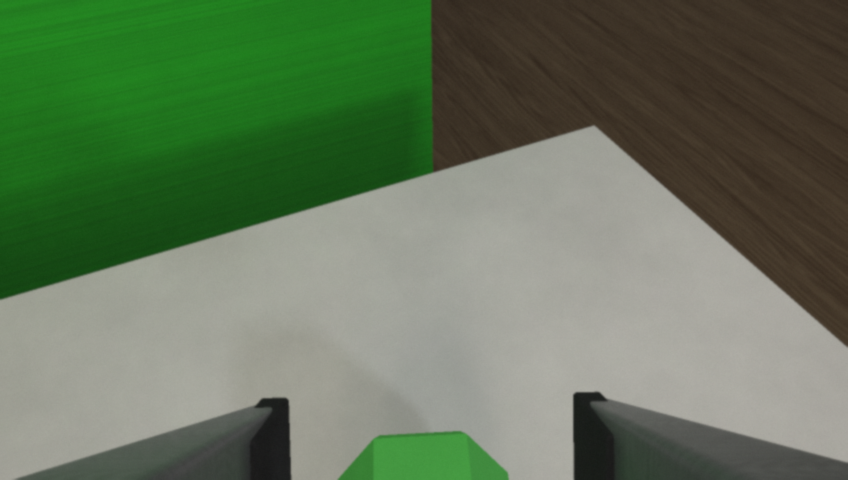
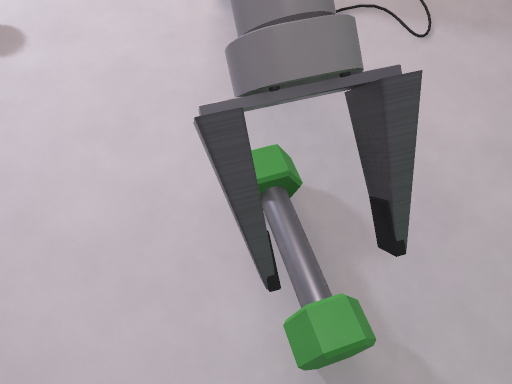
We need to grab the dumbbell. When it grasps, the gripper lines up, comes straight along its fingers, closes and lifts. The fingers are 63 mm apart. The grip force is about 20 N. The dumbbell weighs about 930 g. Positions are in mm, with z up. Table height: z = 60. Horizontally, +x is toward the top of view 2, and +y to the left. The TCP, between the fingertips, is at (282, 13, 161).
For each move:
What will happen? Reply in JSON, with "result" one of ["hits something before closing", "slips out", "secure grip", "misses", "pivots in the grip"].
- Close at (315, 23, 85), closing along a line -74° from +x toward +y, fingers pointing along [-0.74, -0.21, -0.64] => {"result": "secure grip"}
